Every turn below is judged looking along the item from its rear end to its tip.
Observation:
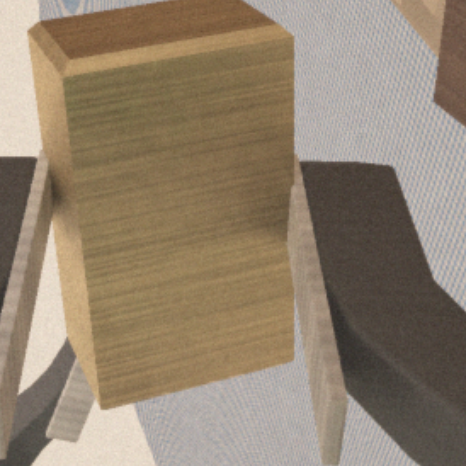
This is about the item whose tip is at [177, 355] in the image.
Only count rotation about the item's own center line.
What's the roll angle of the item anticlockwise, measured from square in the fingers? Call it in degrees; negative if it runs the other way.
19
